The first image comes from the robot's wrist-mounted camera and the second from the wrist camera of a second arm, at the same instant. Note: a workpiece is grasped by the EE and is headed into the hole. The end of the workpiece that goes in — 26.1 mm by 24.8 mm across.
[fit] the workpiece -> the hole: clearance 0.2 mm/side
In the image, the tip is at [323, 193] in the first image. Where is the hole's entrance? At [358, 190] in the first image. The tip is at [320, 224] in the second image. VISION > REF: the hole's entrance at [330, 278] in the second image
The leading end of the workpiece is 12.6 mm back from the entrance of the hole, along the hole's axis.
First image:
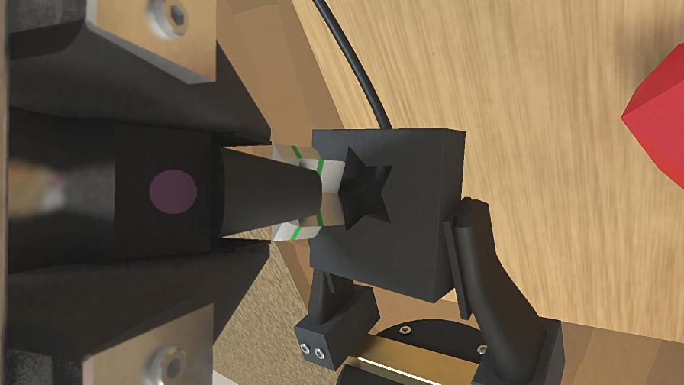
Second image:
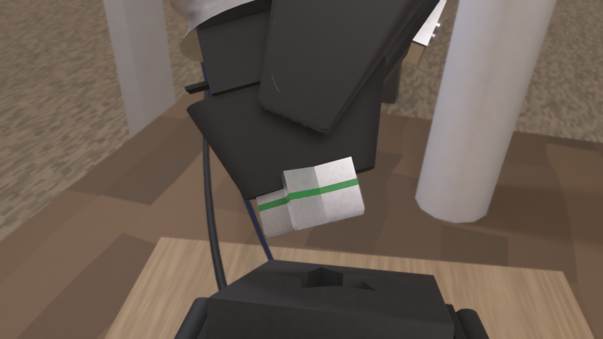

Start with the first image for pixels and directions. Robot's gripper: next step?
Swing the workpiece's rear end 6° down in the image and 17° closer to the camera, pivoting on its tip. Turn it 6° clockwise, as seen from its rear end. Move the workpiece 0.5 mm down in the image and 3.2 mm closer to the camera. Then push it straight in.
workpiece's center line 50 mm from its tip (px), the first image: [112, 191]
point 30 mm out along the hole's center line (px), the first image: [286, 199]
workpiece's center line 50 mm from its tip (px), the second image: [272, 33]
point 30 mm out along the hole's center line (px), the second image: [337, 154]
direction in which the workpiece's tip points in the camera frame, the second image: [0.24, 0.96, -0.12]
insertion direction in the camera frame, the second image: [-0.06, 1.00, -0.01]
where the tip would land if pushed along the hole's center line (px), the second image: [316, 277]
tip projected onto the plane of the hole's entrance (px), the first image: [350, 189]
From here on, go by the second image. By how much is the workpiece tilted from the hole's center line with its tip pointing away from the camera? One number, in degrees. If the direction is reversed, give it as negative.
-6
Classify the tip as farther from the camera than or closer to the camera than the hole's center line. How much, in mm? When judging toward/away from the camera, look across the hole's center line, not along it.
farther, 0.3 mm
